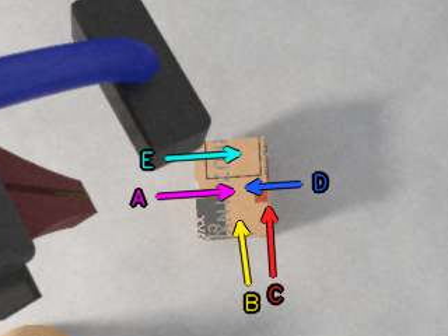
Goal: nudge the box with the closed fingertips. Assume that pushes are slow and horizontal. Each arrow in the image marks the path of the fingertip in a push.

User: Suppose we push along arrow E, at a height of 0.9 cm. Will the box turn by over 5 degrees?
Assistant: Yes.

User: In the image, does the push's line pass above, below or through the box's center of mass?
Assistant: Above it

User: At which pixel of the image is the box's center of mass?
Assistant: (234, 190)

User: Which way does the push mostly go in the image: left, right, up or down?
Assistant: right

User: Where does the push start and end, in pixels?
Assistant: From (167, 158) to (237, 153)
